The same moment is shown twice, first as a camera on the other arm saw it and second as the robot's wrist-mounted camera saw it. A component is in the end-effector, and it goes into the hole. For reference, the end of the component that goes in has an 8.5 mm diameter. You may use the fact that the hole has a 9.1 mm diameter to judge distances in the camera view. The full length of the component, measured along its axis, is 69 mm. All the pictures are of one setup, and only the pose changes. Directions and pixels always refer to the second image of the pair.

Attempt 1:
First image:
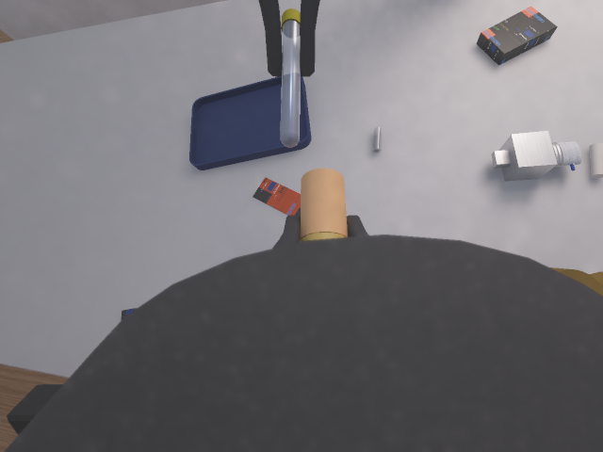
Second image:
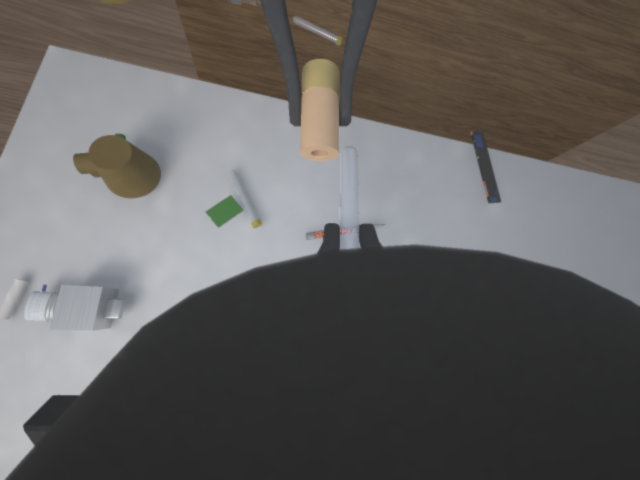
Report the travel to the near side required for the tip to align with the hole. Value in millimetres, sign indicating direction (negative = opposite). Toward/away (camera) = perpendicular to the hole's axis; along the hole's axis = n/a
-19.2

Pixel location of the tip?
(348, 147)

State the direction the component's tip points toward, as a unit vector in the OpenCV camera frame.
[0.02, -0.95, 0.30]

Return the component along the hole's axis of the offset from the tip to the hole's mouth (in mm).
5.0 mm

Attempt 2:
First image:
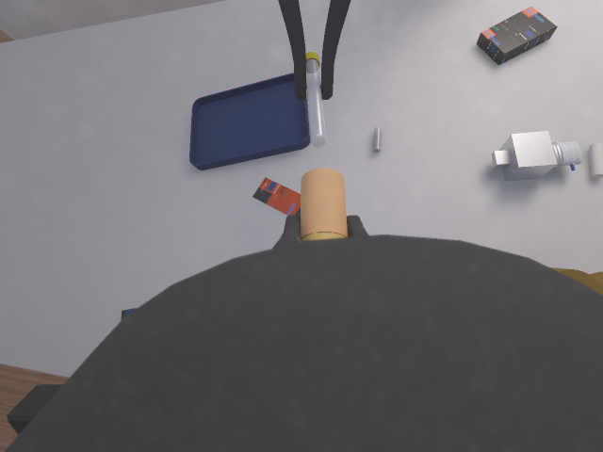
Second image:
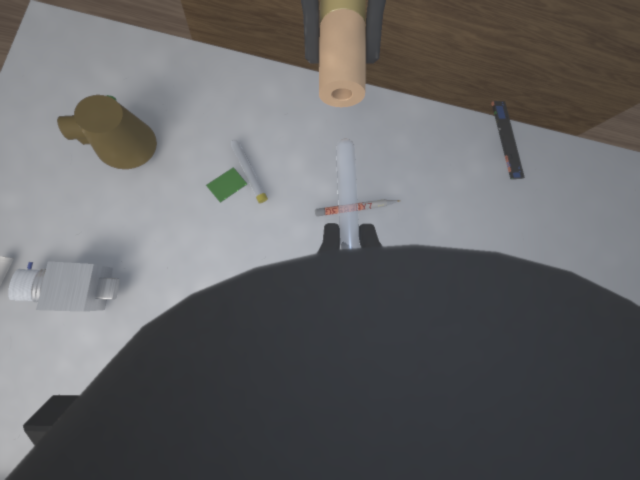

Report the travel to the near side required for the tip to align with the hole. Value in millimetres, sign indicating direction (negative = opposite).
-0.9

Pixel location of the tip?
(344, 139)

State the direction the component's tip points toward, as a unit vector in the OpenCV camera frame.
[-0.04, -1.00, 0.08]

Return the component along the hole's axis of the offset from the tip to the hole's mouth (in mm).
21.2 mm

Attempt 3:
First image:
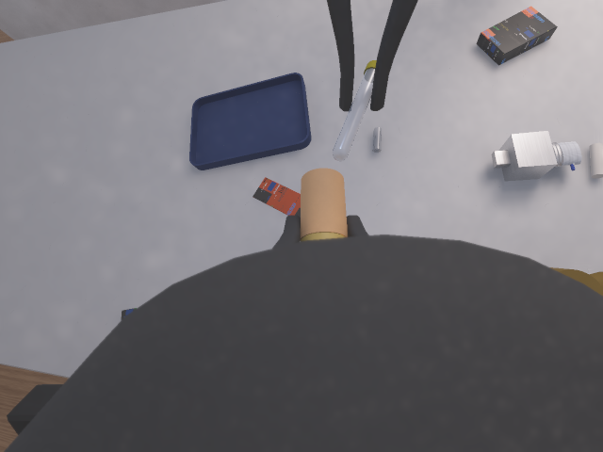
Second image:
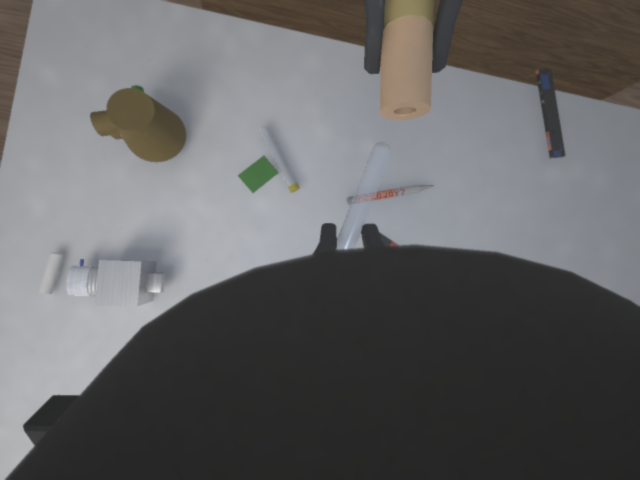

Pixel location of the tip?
(385, 143)

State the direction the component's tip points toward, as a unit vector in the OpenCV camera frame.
[0.36, -0.93, -0.02]

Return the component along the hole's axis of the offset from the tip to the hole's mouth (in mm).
13.2 mm
